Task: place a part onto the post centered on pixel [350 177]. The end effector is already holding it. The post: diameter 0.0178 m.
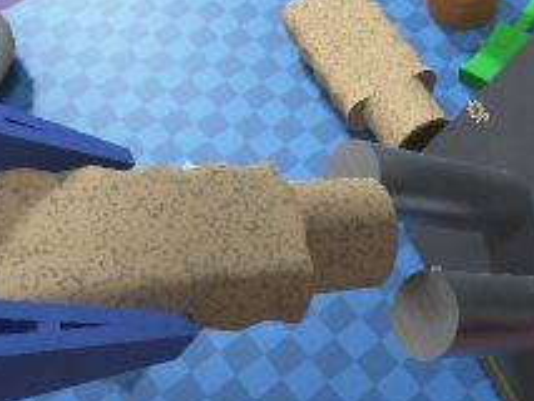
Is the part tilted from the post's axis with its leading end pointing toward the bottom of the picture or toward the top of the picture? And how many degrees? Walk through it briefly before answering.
Leading end at (371, 231)
50 mm back along its center line: (131, 251)
If it were straight, that would be at (174, 211)
The difference has a component of 48.7 px toward the bottom of the picture
At about 5.82 px/mm, that's 48.7 / 5.82 = 8.4 mm
Its rear end leans asin(8.4 / 50) = 10° that way, so its leading end points toward the top of the picture
Final answer: up, 10°
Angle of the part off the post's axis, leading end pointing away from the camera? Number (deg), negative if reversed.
-18
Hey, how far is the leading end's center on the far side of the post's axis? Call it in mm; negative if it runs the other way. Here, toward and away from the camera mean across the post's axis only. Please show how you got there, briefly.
Leading end at (371, 231), post at (350, 177)
Gap along the axis ≈ 4.8 mm
Pushed straight on, it lands at (386, 233)
Its miss has a component of 43.2 px nearer to the camera
Scale that way ≈ 3.3 px/mm
Offset = 43.2 / 3.3 = 13.1 mm
Final answer: -13.1
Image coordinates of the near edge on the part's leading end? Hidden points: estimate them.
(399, 240)
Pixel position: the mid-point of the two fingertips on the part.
(151, 247)
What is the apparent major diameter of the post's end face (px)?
78 px
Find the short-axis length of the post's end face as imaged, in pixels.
56 px
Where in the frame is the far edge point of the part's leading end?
(346, 224)
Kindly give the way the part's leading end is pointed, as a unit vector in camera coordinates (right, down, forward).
[0.84, 0.03, 0.54]
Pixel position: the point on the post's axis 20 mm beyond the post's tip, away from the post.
(285, 167)
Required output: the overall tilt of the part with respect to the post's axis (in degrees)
20°
